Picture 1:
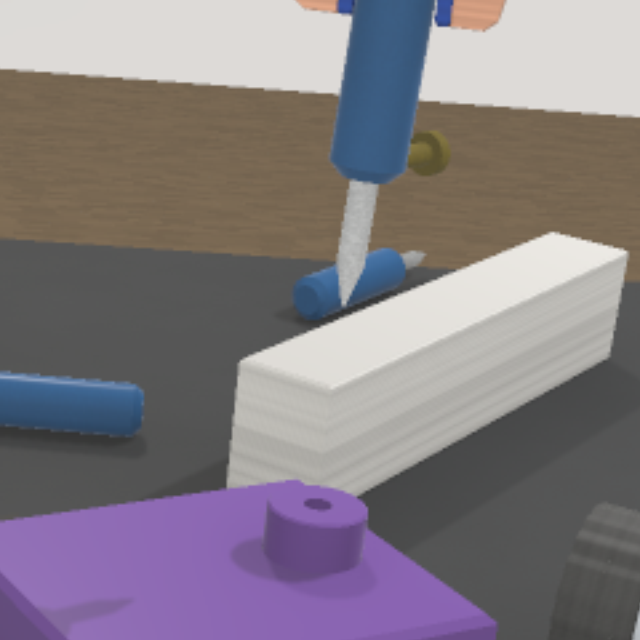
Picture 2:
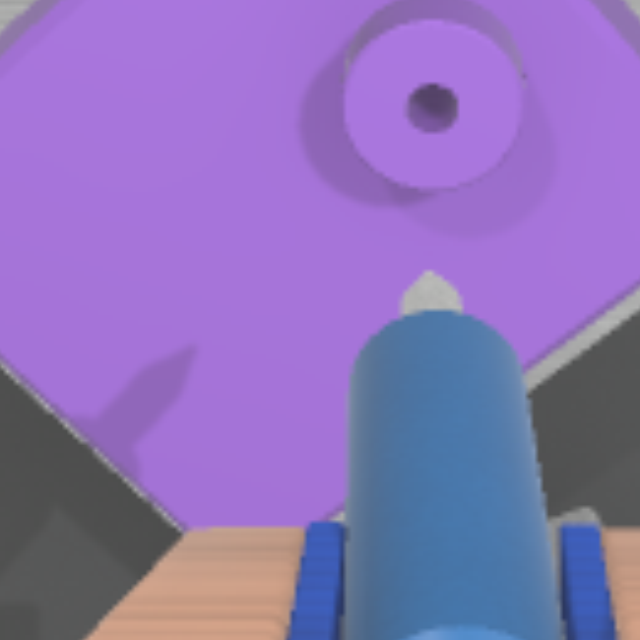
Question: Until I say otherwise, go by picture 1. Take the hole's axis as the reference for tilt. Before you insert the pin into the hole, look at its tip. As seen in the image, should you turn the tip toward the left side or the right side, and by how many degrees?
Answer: The right side, 2.4 degrees

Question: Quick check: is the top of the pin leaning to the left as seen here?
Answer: No.

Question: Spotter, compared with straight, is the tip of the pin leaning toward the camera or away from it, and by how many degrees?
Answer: Toward the camera, 3.7°
